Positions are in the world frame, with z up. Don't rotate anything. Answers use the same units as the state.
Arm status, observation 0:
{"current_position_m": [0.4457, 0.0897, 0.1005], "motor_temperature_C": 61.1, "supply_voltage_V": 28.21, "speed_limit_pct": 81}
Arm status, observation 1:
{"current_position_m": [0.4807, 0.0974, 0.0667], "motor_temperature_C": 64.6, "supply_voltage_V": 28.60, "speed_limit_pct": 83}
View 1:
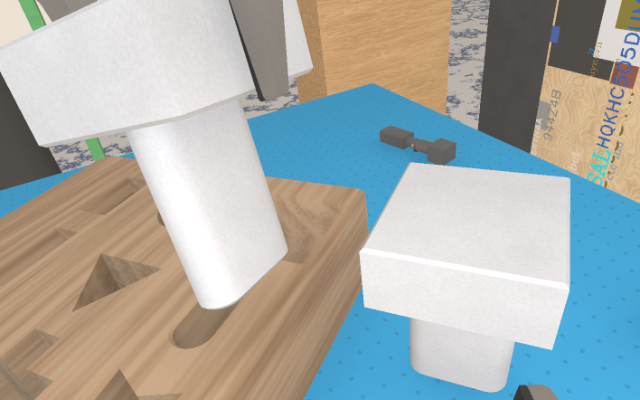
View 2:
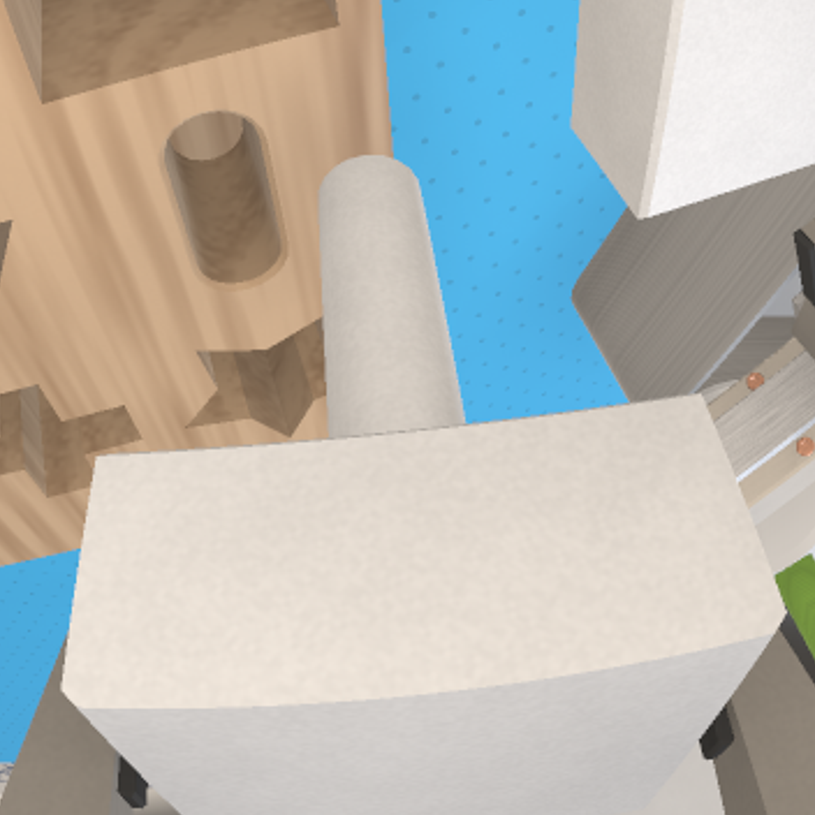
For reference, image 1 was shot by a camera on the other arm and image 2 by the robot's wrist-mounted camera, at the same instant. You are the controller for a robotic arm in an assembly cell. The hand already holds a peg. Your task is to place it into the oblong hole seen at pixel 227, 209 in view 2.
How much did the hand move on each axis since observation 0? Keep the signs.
[0.0350, 0.0077, -0.0338]
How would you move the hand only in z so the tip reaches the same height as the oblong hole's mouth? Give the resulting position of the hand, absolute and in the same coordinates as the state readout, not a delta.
[0.4807, 0.0974, 0.0483]
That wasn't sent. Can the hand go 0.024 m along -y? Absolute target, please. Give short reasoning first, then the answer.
Now at [0.4807, 0.0974, 0.0667]
Move by [0.0000, -0.0240, 0.0000]
x: 0.4807 + 0.0000 = 0.4807
y: 0.0974 - 0.0240 = 0.0734
z: 0.0667 + 0.0000 = 0.0667
Answer: [0.4807, 0.0734, 0.0667]
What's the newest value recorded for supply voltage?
28.60 V
